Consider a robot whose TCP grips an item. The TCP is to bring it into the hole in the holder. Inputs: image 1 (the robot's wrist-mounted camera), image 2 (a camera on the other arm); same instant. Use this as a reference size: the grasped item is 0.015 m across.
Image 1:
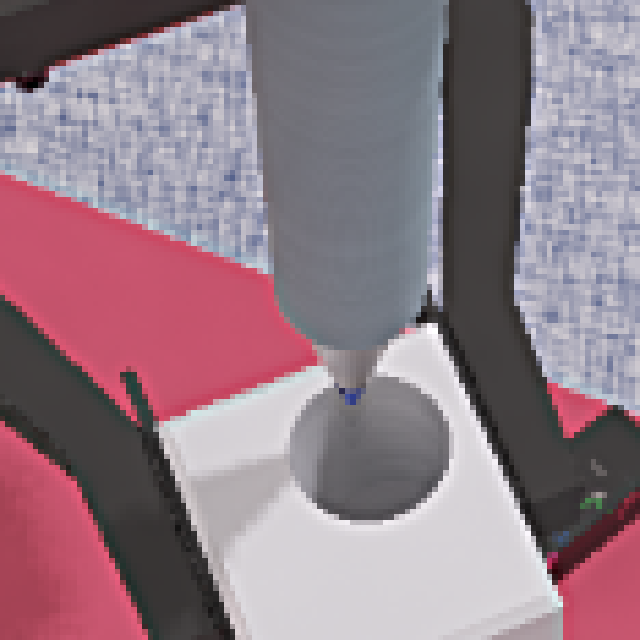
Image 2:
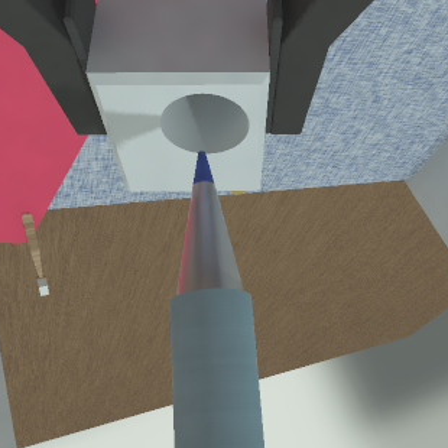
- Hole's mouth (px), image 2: (205,126)
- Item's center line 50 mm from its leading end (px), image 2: (217,408)

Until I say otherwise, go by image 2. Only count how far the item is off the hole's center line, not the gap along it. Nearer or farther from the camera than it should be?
nearer

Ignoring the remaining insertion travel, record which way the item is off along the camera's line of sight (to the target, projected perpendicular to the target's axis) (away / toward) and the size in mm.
Toward, 2.3 mm
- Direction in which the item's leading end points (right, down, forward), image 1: [-0.13, 0.32, 0.94]

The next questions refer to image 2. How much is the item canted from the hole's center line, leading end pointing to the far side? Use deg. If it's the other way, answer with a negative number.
-6

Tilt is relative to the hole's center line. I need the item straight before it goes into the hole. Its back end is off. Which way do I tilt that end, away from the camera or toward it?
Toward the camera.
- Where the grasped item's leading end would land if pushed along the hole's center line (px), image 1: (359,432)
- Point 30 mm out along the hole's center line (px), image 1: (341,324)
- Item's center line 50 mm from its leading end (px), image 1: (348,188)
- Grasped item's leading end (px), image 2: (201,152)

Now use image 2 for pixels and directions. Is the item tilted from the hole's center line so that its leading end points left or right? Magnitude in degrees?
Left, 4 degrees
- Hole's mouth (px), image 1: (369,447)
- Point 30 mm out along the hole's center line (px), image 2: (202,250)
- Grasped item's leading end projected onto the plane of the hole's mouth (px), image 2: (202,118)
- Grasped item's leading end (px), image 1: (351,398)
